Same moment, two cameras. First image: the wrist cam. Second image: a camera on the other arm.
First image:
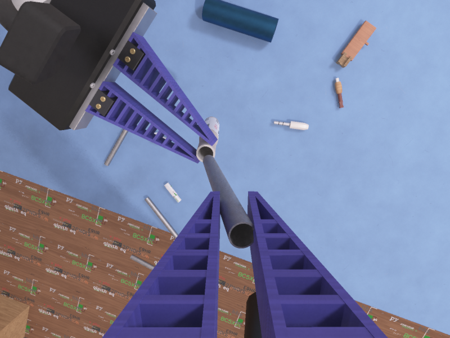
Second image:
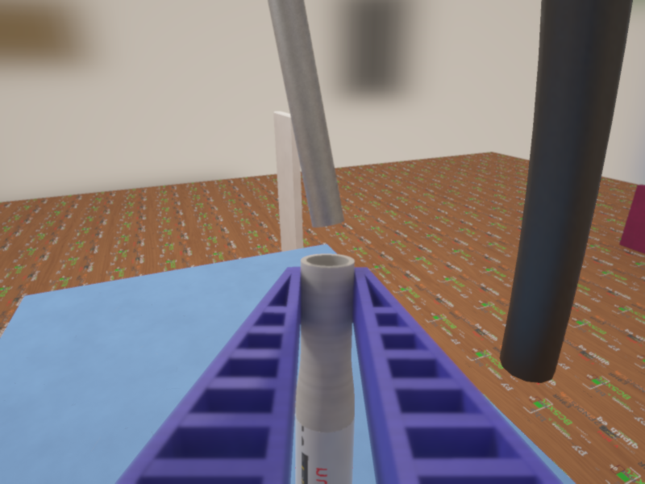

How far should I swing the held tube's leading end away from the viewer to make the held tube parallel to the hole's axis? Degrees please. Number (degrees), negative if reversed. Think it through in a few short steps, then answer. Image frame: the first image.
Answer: Leading end at (208, 160)
50 mm back along its center line: (215, 174)
If it were straight, that would be at (204, 185)
The difference has a component of 11.4 px toward the viewer
At about 1.35 px/mm, that's 11.4 / 1.35 = 8.4 mm
Its back end leans asin(8.4 / 50) = 10° that way, so its leading end points away from the viewer
=> -10

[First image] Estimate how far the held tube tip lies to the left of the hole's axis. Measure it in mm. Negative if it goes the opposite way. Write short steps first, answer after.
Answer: Leading end at (208, 160), hole at (205, 153)
Gap along the axis ≈ 11.0 mm
Pushed straight in, it lands at (209, 156)
Its miss has a component of 4.2 px to the right
Scale that way ≈ 1.13 px/mm
Offset = 4.2 / 1.13 = 3.7 mm
=> -3.7

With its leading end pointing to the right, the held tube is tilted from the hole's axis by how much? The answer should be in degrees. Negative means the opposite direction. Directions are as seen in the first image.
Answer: -6

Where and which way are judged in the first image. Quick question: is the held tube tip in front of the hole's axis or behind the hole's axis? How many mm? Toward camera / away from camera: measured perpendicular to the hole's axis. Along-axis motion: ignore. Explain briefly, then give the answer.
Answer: The first image: leading end at (208, 160), hole at (205, 153)
The second image: leading end at (328, 223), hole at (327, 260)
Let g be the gap along the axis, d the offset away from the first image's camera, and s the offset to the right in the first image
s ≈ 3.7 mm
In the first image it looks 5.4 mm out along the axis: 0.32 g + 0.95 d - 0.02 s = 5.4
In the second image it looks 11.7 mm out along the axis: 0.97 g + 0.13 d + 0.22 s = 11.7
Solving: g = 10.9 mm, d = 2.1 mm
=> 2.1 mm behind
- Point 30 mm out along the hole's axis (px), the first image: (203, 165)
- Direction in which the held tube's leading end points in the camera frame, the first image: [-0.14, -0.22, 0.97]
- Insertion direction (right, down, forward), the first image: [0.00, -0.36, 0.93]
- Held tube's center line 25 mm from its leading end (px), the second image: (313, 144)
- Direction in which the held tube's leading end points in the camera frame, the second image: [0.19, 0.96, 0.19]
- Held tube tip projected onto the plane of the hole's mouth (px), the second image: (327, 256)

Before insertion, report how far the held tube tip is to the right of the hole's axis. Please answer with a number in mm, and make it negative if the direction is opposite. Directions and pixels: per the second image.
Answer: 0.0

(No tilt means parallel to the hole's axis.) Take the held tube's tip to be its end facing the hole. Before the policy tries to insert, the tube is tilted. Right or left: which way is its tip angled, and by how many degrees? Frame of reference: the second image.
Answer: Right, 12 degrees
